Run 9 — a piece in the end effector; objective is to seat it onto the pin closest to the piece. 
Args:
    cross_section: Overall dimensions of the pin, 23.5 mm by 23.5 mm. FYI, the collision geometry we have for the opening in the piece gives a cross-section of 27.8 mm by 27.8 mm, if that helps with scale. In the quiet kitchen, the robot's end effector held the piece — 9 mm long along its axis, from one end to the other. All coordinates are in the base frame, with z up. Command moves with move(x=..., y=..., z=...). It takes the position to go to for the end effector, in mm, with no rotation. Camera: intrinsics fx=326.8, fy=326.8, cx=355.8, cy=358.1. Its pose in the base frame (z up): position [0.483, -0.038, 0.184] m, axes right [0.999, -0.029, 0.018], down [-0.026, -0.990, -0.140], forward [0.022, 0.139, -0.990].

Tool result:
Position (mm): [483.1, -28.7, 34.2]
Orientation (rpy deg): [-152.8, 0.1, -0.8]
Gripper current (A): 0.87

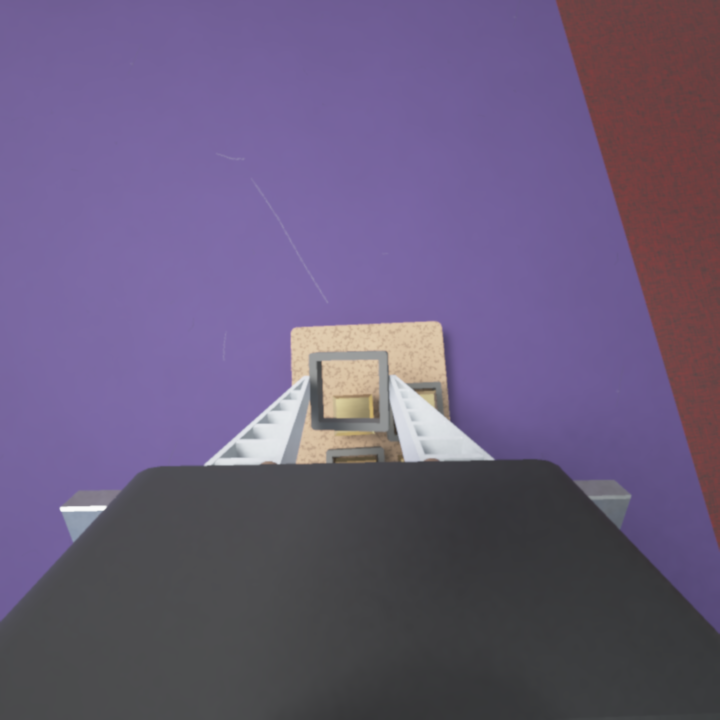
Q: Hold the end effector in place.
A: move(x=483.1, y=-28.7, z=34.2)
